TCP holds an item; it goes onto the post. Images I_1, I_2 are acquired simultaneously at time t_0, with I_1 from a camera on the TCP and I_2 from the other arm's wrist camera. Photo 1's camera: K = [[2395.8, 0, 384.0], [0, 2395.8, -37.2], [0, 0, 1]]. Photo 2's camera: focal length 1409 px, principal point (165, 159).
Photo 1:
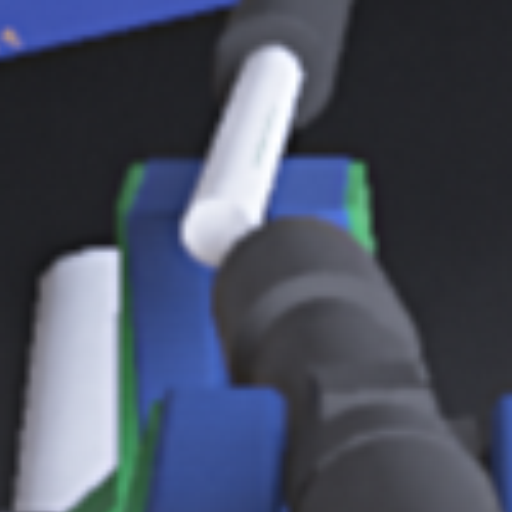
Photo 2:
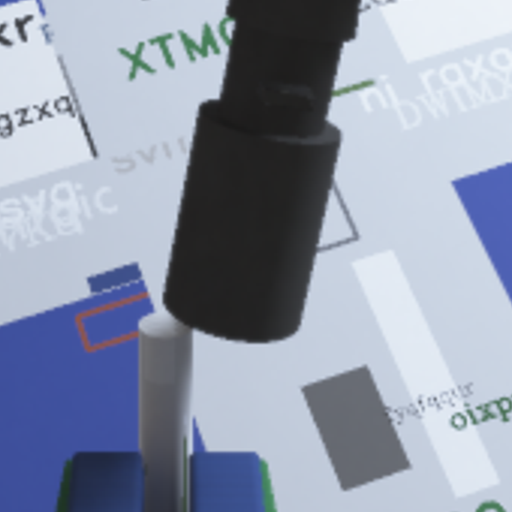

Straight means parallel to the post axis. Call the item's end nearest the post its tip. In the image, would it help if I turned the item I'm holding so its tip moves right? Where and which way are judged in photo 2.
Yes
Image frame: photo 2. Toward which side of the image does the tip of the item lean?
Left
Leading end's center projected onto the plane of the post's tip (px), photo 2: (229, 345)
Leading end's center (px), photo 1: (295, 298)
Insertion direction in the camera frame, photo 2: [0.00, 0.93, 0.37]
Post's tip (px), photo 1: (219, 232)
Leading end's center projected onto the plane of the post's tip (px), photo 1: (299, 283)
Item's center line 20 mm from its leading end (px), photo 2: (267, 133)
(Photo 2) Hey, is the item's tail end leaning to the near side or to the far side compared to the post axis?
Far side
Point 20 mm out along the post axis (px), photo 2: (165, 155)
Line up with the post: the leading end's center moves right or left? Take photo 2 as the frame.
Left
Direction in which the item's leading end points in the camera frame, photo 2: [-0.18, 0.94, 0.29]
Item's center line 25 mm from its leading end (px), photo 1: (330, 380)
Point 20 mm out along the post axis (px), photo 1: (193, 310)
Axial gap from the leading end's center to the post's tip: 3.9 mm
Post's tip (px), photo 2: (165, 324)
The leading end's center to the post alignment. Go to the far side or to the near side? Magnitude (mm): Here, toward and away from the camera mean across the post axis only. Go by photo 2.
4.5 mm to the far side
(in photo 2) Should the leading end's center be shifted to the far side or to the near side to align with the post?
Far side
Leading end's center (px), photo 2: (230, 313)
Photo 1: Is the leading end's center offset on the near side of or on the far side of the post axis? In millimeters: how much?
2.6 mm to the far side
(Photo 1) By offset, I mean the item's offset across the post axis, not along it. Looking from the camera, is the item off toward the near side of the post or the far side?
Far side
